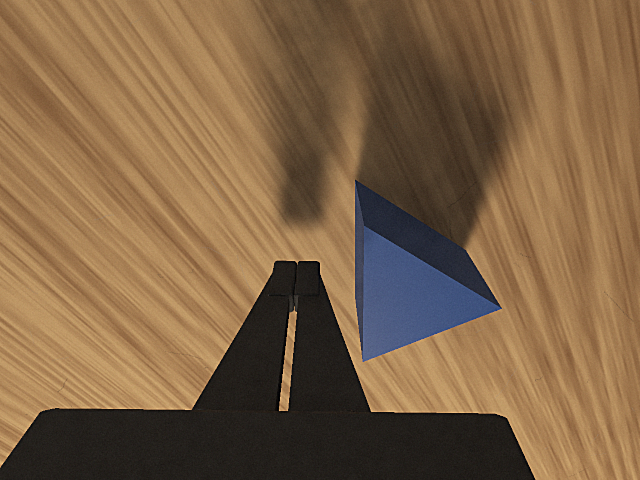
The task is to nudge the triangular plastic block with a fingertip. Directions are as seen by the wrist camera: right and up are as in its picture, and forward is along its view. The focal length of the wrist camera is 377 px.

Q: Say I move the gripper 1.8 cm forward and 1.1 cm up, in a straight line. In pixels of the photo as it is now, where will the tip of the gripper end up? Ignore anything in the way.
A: (299, 245)

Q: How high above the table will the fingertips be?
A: -0.8 cm

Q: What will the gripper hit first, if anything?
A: The table
